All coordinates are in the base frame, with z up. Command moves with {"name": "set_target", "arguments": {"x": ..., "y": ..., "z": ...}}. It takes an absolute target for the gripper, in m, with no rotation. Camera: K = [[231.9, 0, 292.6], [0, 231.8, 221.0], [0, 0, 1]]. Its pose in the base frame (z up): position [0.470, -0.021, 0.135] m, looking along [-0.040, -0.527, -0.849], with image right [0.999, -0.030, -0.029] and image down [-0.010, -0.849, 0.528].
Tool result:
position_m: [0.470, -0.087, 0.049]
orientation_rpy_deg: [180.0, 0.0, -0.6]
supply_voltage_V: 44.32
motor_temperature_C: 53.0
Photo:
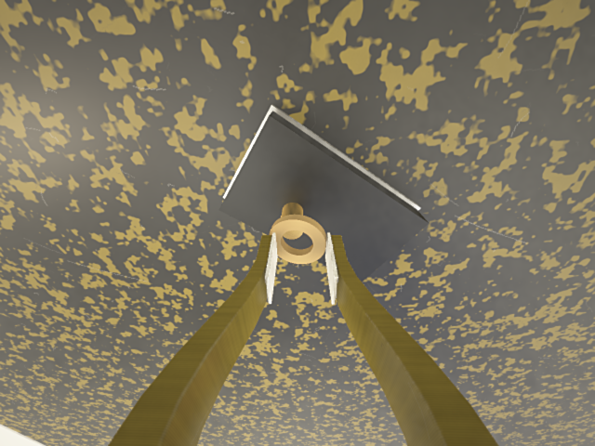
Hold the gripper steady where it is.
{"name": "set_target", "arguments": {"x": 0.470, "y": -0.087, "z": 0.049}}
